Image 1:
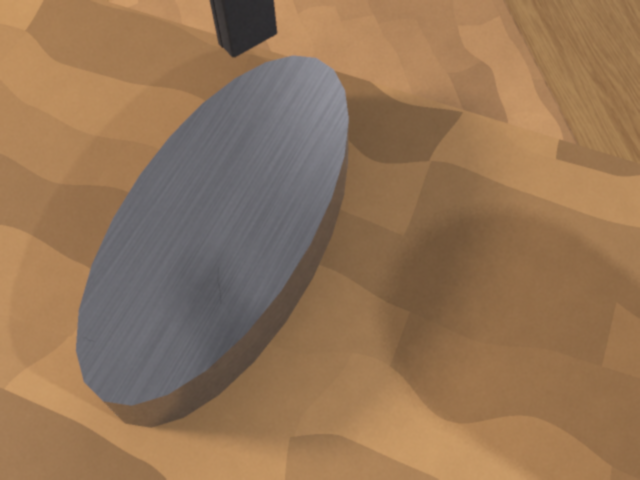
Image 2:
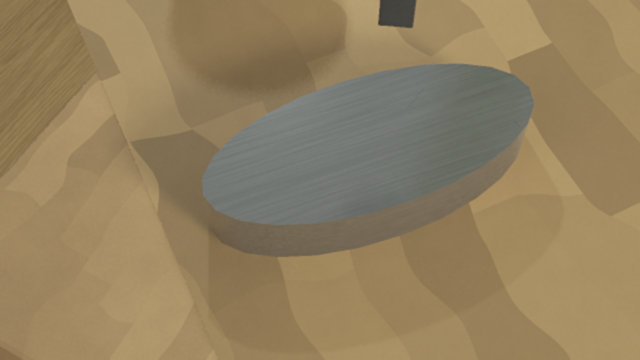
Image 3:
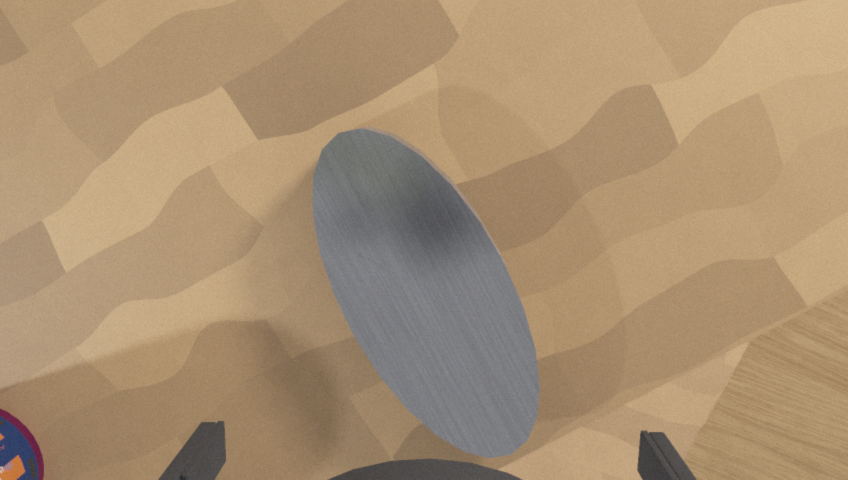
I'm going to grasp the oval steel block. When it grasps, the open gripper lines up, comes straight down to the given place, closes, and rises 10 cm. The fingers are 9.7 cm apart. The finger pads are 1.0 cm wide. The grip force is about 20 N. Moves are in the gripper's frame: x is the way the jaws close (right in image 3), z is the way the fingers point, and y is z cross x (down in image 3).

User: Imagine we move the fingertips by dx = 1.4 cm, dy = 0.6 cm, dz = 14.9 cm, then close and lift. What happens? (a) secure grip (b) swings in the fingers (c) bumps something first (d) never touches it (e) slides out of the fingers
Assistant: c
